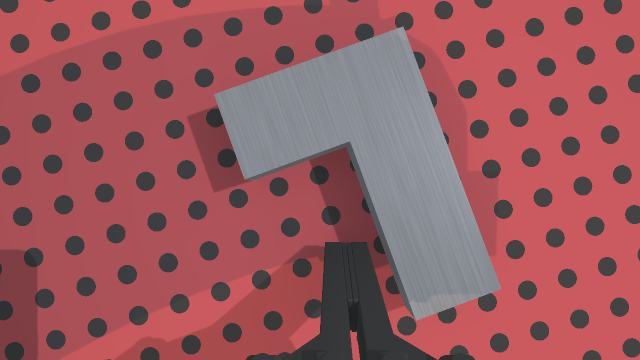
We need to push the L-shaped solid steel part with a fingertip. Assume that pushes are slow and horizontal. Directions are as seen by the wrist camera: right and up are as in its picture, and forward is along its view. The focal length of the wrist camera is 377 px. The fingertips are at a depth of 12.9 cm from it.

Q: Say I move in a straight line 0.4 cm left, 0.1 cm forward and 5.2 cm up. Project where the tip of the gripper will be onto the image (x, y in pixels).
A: (334, 105)

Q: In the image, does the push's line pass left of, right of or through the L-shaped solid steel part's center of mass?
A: Left of it

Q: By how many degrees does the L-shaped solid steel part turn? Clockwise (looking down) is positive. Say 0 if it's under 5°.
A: 20

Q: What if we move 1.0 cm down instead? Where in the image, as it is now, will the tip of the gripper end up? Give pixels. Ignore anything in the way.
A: (345, 286)
